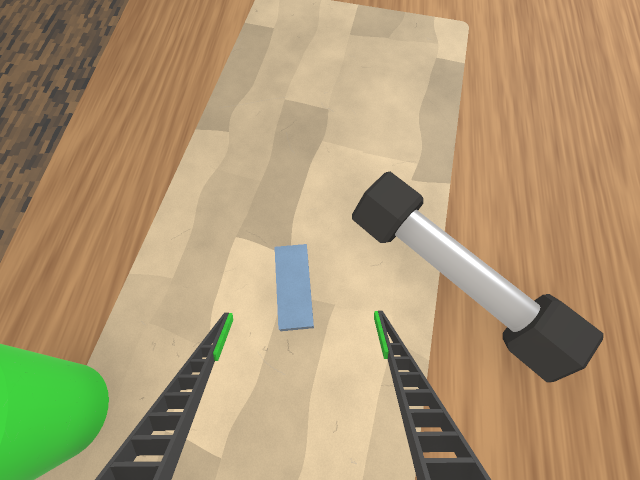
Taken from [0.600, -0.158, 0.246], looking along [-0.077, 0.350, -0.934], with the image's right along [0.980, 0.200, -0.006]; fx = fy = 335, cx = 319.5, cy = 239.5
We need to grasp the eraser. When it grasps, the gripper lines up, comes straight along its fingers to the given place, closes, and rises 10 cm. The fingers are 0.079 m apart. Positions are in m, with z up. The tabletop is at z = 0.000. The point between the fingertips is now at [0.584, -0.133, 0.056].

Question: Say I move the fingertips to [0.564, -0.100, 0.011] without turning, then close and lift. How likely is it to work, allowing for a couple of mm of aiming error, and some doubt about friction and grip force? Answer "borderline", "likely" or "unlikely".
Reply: borderline
